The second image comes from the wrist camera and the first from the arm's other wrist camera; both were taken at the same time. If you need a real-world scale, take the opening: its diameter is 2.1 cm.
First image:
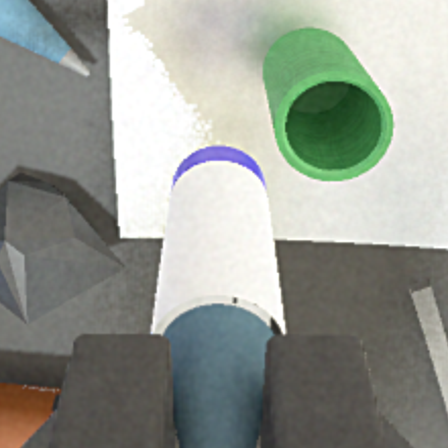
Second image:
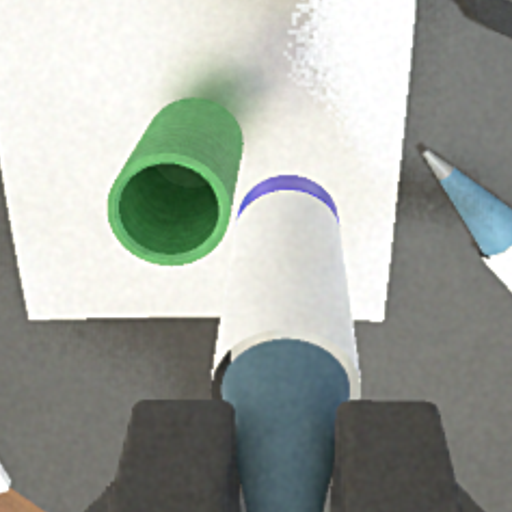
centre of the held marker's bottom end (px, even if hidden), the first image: (218, 186)
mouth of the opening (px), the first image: (334, 128)
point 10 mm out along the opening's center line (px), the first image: (341, 144)
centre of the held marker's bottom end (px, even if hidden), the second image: (287, 219)
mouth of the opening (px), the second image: (167, 211)
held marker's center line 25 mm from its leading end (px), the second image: (287, 285)
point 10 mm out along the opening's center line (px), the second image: (160, 231)
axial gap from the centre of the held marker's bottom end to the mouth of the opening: 0.019 m
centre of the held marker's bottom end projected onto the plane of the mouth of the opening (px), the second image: (288, 182)
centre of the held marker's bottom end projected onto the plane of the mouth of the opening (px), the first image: (218, 150)
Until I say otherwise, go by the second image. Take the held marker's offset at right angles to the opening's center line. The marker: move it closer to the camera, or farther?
Farther
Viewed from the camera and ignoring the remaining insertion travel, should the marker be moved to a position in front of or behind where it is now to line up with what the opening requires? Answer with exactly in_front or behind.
behind
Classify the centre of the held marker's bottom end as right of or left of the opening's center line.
right
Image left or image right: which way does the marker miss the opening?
Image right
